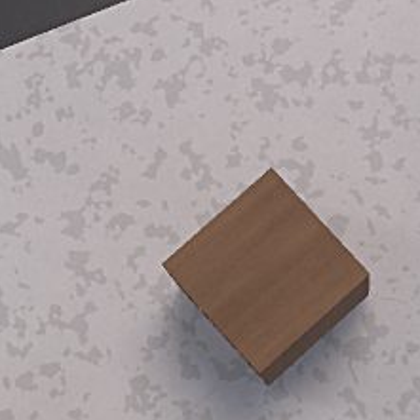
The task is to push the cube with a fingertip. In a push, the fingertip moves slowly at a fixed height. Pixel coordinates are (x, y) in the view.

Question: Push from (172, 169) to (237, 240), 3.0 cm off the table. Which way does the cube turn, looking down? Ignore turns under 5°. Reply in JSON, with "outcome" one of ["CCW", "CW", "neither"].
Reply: {"outcome": "neither"}
